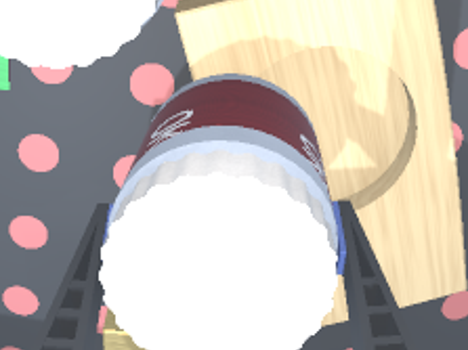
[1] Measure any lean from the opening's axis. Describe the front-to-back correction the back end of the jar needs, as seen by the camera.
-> Leaning away from the camera
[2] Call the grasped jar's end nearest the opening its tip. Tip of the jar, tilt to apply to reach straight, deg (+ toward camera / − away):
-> 5°
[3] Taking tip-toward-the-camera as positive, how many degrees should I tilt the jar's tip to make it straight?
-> 5 degrees
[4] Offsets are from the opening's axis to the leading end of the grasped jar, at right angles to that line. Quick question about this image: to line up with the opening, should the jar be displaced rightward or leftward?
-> It should be displaced rightward.
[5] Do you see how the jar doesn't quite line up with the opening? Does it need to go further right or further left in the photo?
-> It needs to go further right.
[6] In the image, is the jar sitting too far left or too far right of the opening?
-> Left
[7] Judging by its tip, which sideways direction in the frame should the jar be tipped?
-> Left
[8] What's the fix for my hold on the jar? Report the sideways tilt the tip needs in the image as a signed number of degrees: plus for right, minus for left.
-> -2°
